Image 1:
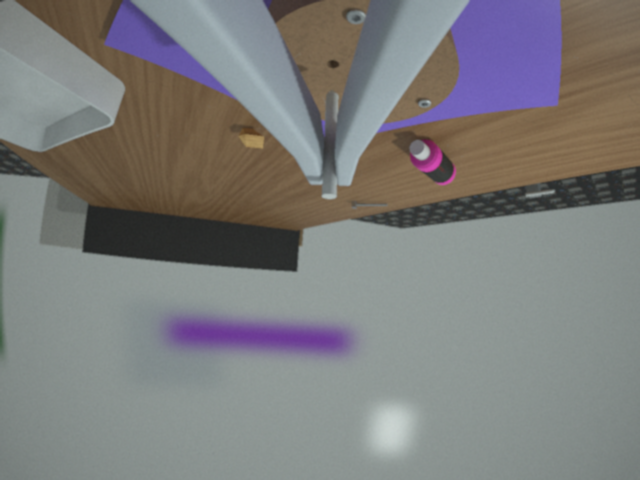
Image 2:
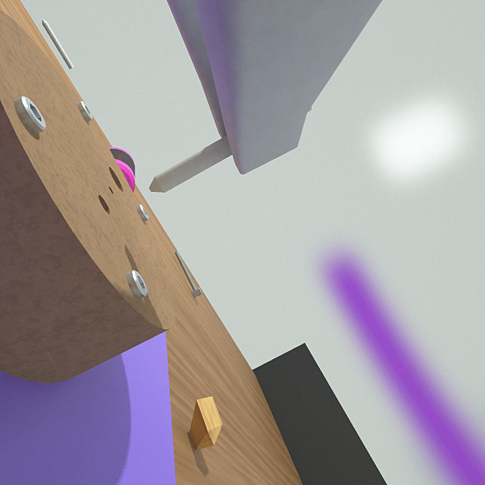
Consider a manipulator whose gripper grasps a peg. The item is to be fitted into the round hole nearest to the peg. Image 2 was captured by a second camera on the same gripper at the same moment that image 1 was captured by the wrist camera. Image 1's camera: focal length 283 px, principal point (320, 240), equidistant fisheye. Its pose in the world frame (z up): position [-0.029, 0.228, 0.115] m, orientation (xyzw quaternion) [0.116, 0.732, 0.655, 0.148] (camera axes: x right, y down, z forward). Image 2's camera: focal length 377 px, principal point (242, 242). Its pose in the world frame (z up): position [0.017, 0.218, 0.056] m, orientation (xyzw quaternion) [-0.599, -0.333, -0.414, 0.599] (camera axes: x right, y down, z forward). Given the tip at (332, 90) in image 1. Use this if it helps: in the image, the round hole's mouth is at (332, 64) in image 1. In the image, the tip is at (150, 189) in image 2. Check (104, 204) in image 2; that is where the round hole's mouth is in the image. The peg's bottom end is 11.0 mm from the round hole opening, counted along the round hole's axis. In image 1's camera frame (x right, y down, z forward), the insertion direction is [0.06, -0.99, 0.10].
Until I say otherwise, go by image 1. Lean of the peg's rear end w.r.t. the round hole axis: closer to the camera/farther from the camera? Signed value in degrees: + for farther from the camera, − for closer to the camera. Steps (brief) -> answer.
If it were straight, the peg would be seen about 54° from end-on
It's seen about 49° from end-on
Its rear end leans 54 - 49 = 5° closer to the camera, so its tip points farther from the camera
So: -5
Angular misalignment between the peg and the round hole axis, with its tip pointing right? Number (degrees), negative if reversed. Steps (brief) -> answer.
Tip at (332, 90)
30 mm back along its center line: (330, 156)
If it were straight, that would be at (328, 159)
The difference has a component of 2.0 px right
At about 2.88 px/mm, that's 2.0 / 2.88 = 0.7 mm
Its rear end leans asin(0.7 / 30) = 1° that way, so its tip points left
So: -1
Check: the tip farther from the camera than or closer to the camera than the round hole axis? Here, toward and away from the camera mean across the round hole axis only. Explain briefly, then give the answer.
Image 1: tip at (332, 90), round hole at (332, 64)
Image 2: tip at (150, 189), round hole at (104, 204)
Let g be the gap along the axis, d the offset away from image 1's camera, and s the offset to the right in image 1
s ≈ 0.4 mm
In image 1 it looks 10.7 mm out along the axis: 0.75 g + 0.66 d = 10.7
In image 2 it looks 11.5 mm out along the axis: 0.98 g + 0.18 d + 0.1 s = 11.5
Solving: g = 11.0 mm, d = 3.7 mm
So: farther
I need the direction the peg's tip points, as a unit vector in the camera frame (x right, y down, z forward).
[0.04, -0.98, 0.19]
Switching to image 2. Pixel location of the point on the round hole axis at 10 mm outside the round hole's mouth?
(142, 186)
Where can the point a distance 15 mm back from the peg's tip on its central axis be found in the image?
(202, 160)
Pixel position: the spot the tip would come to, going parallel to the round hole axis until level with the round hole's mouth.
(110, 208)
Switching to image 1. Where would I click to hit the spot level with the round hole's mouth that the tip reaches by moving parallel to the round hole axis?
(333, 70)
